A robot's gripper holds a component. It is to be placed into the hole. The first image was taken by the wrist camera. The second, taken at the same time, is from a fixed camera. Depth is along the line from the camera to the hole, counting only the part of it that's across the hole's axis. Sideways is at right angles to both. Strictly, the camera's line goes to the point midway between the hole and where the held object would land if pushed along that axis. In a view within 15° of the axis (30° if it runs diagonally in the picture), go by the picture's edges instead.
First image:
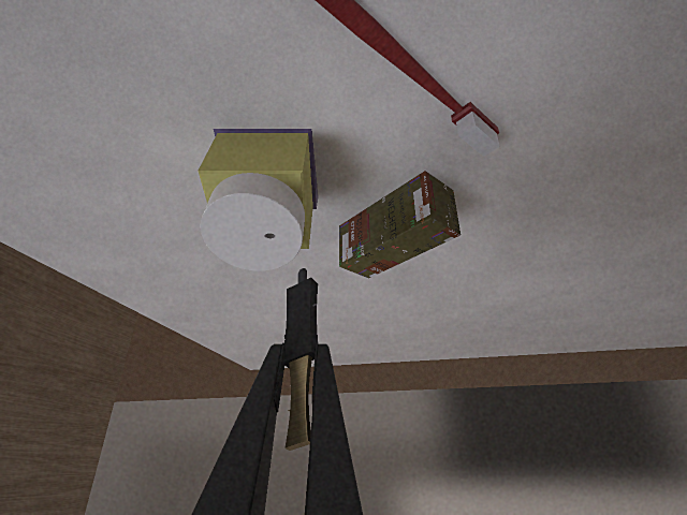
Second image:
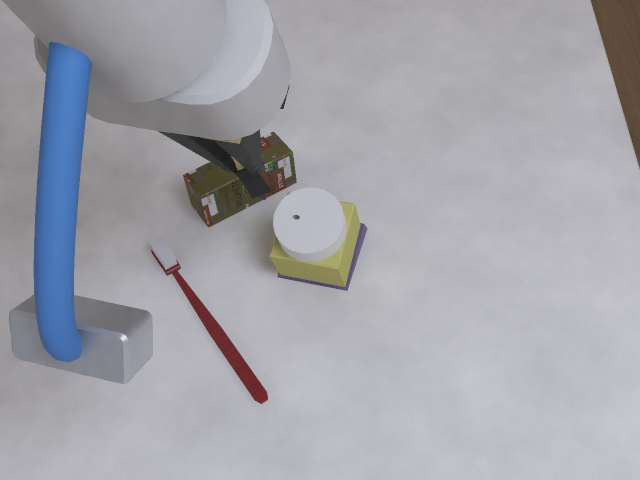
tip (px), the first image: (302, 270)
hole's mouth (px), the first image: (270, 236)
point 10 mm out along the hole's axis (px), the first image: (266, 251)
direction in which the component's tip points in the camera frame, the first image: [-0.06, -0.68, 0.73]
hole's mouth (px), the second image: (295, 217)
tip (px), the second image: (264, 198)
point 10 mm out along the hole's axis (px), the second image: (293, 210)
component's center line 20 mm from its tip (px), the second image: (255, 183)
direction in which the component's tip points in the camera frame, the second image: [0.20, 0.37, 0.91]
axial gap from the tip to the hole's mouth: 21.1 mm
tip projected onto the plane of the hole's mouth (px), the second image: (271, 212)
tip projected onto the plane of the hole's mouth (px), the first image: (306, 236)
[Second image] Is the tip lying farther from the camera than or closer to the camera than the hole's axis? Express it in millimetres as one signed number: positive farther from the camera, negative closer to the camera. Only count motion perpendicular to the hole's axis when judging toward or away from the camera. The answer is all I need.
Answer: +10.2
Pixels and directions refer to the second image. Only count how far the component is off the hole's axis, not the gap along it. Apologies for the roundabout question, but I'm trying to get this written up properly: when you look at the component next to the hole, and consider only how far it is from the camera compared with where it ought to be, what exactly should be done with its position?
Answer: Move it closer to the camera
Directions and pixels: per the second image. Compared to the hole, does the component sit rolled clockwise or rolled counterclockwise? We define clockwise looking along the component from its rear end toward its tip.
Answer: counterclockwise
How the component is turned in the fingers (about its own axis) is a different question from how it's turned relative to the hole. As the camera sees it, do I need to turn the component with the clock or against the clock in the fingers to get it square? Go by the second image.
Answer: with
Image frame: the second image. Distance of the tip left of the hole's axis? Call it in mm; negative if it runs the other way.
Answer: +12.5
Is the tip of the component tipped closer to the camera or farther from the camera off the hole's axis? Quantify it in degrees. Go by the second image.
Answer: 2 degrees closer
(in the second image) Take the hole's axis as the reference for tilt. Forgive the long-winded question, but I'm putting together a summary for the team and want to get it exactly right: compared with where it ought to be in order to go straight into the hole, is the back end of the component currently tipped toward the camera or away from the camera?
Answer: Away
